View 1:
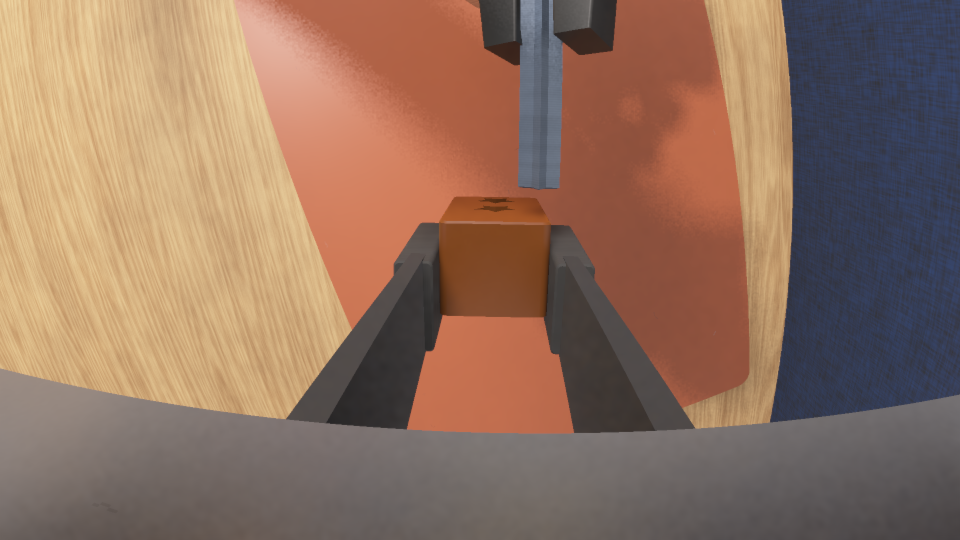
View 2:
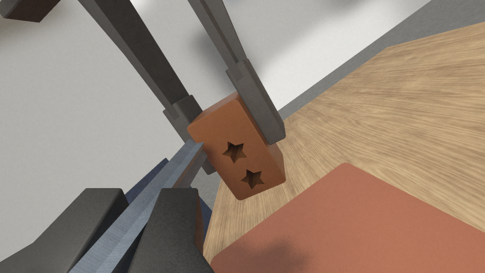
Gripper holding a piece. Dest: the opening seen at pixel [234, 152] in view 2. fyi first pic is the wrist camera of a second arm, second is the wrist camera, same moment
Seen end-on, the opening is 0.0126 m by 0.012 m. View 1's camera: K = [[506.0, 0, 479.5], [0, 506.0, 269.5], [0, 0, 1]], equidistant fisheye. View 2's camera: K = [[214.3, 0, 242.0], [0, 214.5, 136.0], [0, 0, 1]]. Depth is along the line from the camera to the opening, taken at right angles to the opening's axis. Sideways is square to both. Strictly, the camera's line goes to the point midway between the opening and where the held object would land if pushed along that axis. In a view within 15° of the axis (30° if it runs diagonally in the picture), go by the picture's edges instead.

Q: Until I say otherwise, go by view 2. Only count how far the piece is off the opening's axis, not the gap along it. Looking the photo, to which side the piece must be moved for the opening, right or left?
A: Right
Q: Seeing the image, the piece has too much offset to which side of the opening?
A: The left
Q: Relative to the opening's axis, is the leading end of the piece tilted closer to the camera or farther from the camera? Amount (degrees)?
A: Farther, 1°
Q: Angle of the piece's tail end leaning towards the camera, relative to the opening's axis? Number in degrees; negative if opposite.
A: 1
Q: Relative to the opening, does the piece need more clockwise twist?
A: No.
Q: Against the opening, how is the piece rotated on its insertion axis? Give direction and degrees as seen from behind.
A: Clockwise 4°
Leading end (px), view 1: (538, 187)
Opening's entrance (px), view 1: (495, 208)
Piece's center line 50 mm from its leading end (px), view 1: (541, 3)
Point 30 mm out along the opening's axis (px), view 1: (497, 106)
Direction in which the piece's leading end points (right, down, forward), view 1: [-0.01, 0.96, 0.29]
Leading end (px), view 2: (196, 149)
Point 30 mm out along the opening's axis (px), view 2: (222, 191)
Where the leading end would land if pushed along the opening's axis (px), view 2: (201, 142)
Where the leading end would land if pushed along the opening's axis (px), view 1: (537, 216)
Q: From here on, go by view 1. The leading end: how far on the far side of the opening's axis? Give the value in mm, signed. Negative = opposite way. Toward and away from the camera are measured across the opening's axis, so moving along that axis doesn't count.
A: -11.9
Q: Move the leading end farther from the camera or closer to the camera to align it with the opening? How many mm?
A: Farther, 11.9 mm
